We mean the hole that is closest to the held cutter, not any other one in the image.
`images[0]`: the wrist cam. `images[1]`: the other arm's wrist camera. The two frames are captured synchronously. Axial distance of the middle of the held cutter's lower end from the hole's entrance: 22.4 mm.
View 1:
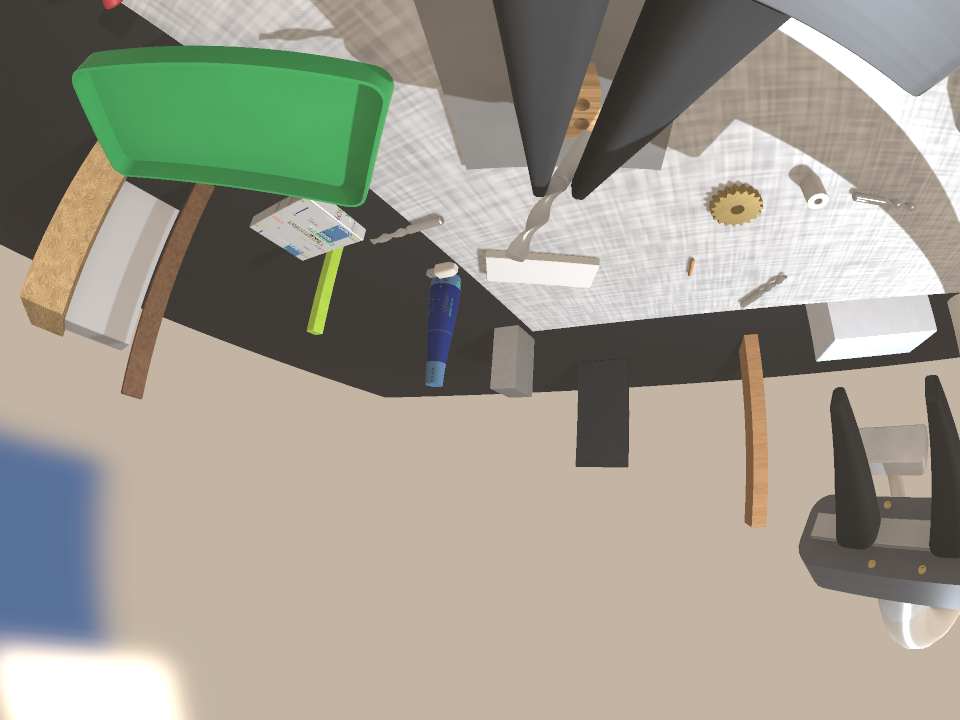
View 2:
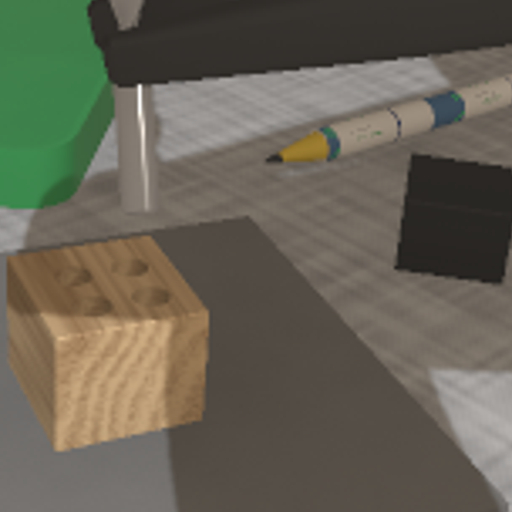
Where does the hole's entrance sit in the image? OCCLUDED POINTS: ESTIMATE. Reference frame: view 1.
[581, 104]
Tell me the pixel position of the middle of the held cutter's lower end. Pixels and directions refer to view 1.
[587, 135]
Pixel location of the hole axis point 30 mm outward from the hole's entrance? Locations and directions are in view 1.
[586, 140]
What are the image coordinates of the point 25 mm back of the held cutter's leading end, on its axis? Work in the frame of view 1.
[570, 165]
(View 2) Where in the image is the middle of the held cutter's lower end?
[141, 213]
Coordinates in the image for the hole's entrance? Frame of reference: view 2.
[150, 296]
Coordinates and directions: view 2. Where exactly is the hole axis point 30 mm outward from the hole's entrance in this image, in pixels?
[155, 177]
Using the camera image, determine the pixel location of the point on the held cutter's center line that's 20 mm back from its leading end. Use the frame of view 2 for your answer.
[134, 119]
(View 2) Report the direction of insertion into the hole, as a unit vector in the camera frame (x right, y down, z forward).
[-0.12, 0.86, 0.49]
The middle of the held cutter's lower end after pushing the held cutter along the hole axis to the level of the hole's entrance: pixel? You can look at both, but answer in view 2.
[138, 301]
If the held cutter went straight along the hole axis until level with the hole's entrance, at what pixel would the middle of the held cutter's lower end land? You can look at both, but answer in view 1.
[584, 109]
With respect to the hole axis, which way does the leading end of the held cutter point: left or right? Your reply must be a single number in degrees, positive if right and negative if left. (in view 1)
23
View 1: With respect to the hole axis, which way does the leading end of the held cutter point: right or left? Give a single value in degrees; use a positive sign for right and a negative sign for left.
23
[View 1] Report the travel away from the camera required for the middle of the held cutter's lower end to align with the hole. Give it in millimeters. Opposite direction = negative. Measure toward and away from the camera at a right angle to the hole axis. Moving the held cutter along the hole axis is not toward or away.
-3.6
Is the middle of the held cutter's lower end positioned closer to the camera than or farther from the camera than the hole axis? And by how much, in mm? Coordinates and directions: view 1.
3.6 mm farther
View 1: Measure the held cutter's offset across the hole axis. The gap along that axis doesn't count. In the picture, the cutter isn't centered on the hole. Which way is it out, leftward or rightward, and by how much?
Rightward, 0.8 mm
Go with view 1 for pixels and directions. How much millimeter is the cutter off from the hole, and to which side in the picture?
0.8 mm to the right
